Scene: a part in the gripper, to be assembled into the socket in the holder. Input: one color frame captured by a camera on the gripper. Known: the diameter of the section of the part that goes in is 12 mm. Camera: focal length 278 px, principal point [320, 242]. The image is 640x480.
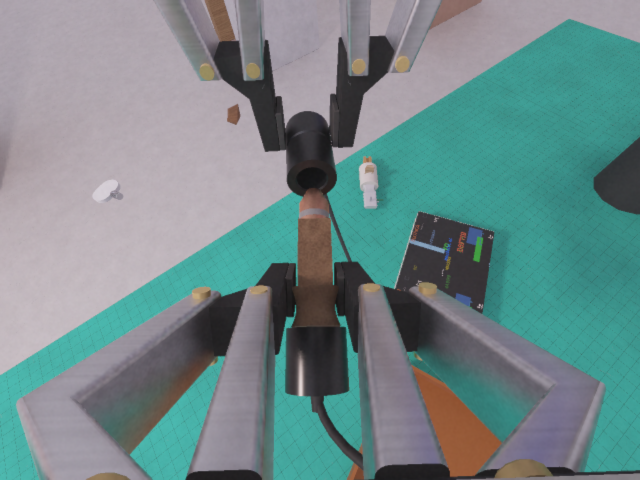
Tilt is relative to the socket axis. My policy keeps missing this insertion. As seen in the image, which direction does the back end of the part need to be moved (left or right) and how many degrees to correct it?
Right, 4 degrees
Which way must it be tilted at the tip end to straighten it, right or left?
left
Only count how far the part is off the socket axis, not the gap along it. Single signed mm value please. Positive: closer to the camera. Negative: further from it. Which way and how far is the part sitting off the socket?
-3
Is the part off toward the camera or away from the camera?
away from the camera
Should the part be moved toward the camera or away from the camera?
toward the camera
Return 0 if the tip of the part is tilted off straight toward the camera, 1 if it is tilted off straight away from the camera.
0
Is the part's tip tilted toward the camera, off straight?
Yes.
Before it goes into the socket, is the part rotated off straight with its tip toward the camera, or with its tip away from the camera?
It's rotated with its tip toward the camera.
